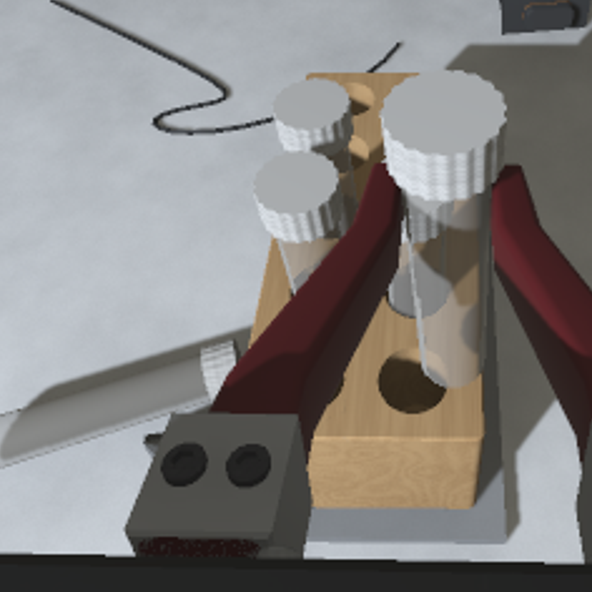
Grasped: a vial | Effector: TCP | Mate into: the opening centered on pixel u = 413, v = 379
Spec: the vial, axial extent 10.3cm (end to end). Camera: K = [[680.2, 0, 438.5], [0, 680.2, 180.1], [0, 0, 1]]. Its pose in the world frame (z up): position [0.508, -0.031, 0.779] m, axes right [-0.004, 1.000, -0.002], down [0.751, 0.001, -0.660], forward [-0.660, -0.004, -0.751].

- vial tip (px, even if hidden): x=452, y=359
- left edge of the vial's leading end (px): x=424, y=360
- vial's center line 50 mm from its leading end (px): x=449, y=266
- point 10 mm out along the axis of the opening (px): x=412, y=364
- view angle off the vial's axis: 27 degrees
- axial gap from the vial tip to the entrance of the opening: 10.4 mm
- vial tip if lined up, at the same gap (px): x=412, y=364
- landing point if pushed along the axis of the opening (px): x=452, y=374
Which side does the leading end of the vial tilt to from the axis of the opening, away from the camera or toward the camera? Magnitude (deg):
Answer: 0 degrees
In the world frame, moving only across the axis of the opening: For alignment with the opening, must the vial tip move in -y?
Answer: yes
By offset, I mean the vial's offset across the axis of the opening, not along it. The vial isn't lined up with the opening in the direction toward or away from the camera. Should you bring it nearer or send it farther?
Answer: Nearer
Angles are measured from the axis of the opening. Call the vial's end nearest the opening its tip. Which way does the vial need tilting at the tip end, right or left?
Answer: Left
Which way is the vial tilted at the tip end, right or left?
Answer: Right
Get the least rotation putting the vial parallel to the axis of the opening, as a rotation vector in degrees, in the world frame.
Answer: [-2, 0, 0]
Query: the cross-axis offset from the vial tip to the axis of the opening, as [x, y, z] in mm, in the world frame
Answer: [1.7, -12.3, 0.0]
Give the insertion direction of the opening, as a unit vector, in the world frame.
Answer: [0.00, 0.00, -1.00]
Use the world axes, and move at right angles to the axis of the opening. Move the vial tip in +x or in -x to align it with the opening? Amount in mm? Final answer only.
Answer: +x, 1.7 mm
